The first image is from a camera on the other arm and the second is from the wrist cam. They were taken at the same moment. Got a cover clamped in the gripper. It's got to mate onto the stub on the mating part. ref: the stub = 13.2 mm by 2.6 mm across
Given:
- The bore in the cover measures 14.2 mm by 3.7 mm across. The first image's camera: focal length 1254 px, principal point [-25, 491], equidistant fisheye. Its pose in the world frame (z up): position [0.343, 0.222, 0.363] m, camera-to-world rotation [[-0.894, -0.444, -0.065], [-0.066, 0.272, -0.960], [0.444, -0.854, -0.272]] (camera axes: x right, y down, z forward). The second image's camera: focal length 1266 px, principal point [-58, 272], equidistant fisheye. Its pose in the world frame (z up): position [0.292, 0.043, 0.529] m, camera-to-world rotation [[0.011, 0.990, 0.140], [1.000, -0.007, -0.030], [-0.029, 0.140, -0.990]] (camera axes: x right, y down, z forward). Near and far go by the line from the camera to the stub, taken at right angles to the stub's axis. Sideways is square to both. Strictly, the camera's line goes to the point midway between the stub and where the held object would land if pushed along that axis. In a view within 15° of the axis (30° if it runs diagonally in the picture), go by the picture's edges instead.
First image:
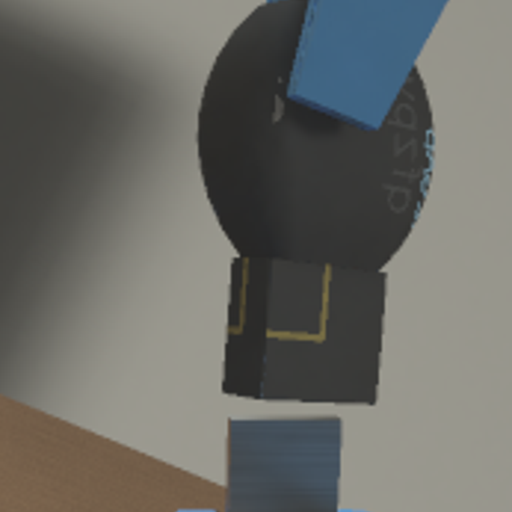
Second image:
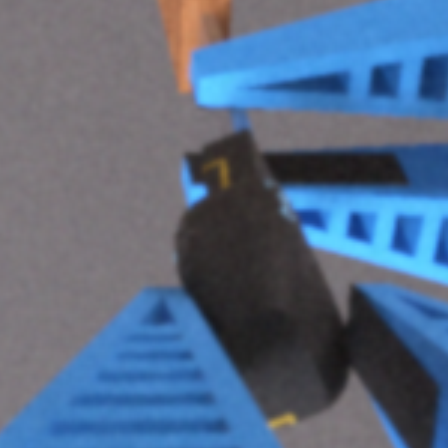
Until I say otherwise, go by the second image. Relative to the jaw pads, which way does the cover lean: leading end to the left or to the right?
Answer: right
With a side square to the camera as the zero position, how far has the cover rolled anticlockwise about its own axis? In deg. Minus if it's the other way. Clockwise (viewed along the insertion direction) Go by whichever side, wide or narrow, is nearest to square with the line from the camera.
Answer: 15
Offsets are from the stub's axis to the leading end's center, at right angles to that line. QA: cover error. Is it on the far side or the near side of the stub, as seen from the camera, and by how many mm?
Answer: Near side, 2 mm
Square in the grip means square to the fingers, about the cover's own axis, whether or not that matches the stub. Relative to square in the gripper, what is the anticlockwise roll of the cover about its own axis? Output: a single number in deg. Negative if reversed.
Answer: 27
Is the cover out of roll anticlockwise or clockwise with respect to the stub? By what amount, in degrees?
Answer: 27 degrees anticlockwise
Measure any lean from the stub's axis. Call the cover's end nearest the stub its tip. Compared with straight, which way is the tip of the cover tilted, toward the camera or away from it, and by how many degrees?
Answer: Away from the camera, 6°
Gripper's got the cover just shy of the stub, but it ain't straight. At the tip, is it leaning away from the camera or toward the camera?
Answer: Away
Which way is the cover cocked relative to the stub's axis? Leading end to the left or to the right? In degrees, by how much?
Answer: 3 degrees right
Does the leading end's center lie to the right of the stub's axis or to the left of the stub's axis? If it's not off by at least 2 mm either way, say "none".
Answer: none
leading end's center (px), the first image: [300, 399]
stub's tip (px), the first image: [285, 417]
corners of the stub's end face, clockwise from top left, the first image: [227, 415], [336, 415], [342, 419], [231, 419]
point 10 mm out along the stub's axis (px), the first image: [287, 331]
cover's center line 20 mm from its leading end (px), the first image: [313, 226]
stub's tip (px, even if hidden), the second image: [246, 190]
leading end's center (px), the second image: [249, 187]
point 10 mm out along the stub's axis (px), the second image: [256, 227]
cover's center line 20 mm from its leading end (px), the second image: [259, 258]
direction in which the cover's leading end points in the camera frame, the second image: [0.14, -0.52, 0.84]
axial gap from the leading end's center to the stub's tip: 2 mm
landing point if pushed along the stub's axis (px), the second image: [247, 179]
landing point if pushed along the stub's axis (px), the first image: [299, 417]
